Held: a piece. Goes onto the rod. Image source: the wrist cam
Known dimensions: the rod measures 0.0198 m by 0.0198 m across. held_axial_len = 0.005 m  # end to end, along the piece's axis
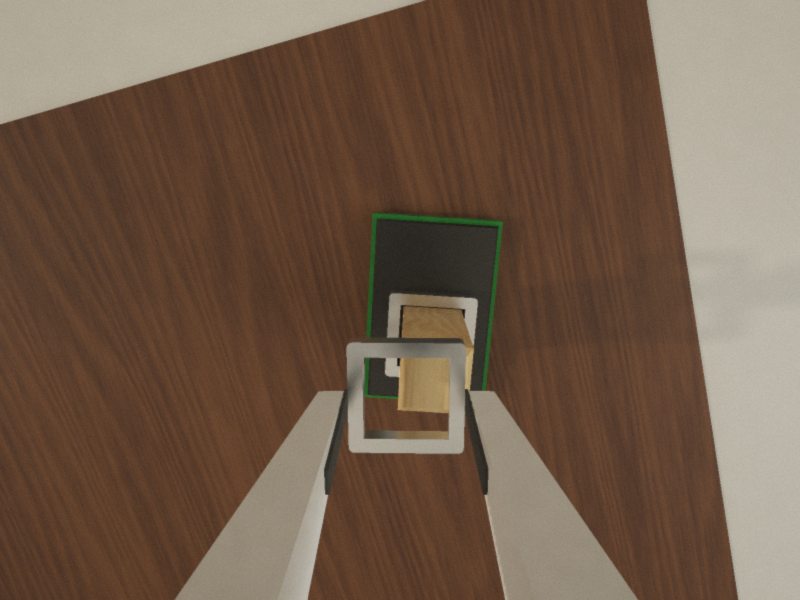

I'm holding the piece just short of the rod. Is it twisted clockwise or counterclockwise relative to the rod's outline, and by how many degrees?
Counterclockwise, 4 degrees.
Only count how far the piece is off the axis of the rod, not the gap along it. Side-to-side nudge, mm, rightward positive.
7.9 mm
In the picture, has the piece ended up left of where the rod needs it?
Yes
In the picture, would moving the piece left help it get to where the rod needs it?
No
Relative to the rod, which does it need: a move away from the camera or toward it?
away
